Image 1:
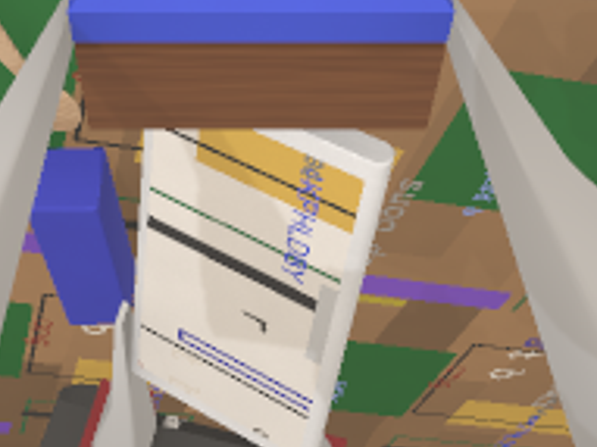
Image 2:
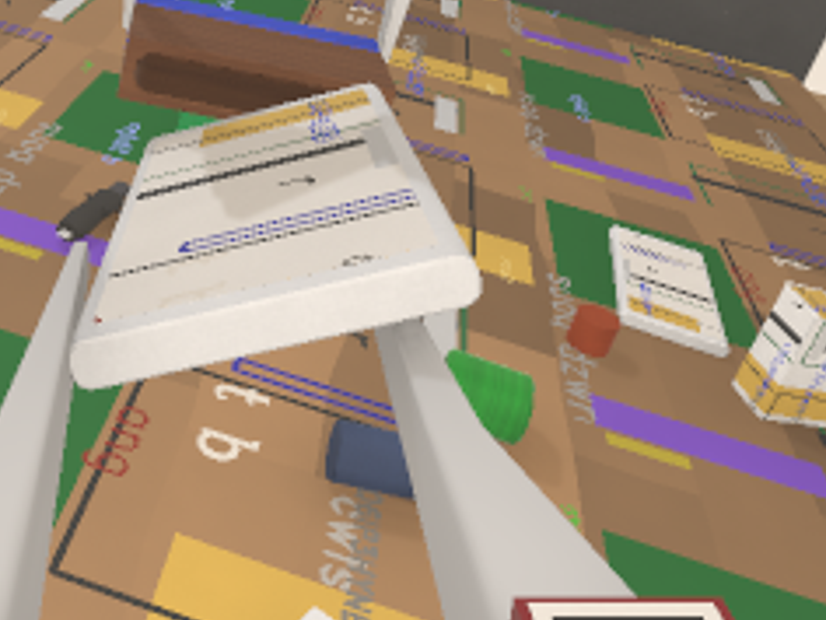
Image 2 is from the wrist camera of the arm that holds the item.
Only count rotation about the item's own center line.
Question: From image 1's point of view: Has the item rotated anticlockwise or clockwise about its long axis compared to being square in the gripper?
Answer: clockwise
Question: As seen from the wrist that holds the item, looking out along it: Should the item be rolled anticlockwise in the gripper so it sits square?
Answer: no
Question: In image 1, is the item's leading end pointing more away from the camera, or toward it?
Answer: toward
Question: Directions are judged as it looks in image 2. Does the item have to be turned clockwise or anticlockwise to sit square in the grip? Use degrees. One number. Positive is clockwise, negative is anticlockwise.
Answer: +15
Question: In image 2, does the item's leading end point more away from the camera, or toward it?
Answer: away
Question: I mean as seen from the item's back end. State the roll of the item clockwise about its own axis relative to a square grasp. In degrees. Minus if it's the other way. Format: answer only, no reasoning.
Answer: -15
